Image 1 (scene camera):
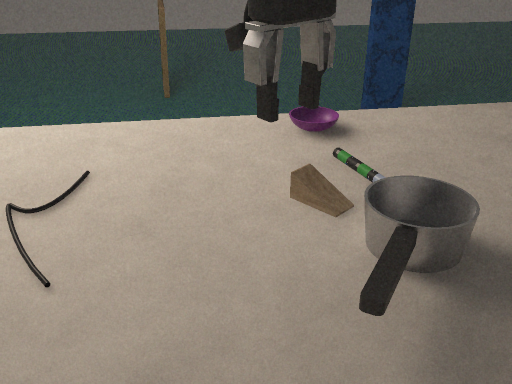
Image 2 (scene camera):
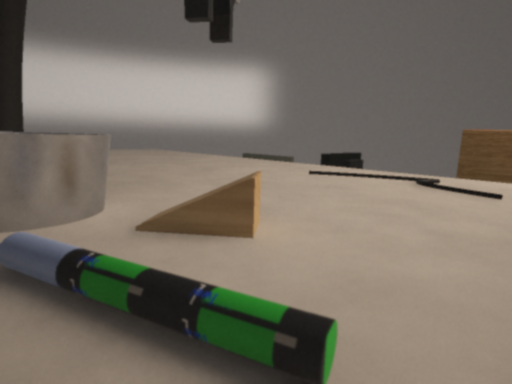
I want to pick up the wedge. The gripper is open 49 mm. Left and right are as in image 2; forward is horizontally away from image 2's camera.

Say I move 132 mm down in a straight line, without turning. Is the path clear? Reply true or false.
true
